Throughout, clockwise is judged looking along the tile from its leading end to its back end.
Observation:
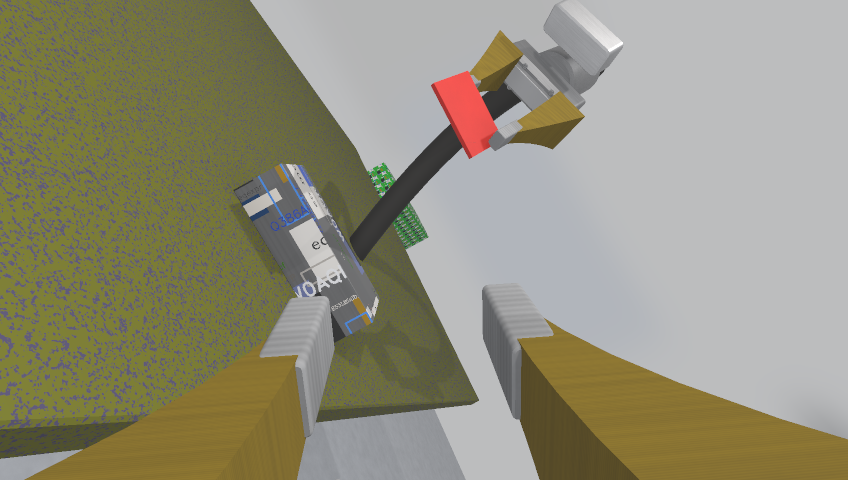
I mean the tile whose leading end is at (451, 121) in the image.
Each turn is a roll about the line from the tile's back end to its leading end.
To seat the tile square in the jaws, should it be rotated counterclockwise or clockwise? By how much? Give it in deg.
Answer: 19° counterclockwise

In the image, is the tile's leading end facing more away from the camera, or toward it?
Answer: Toward
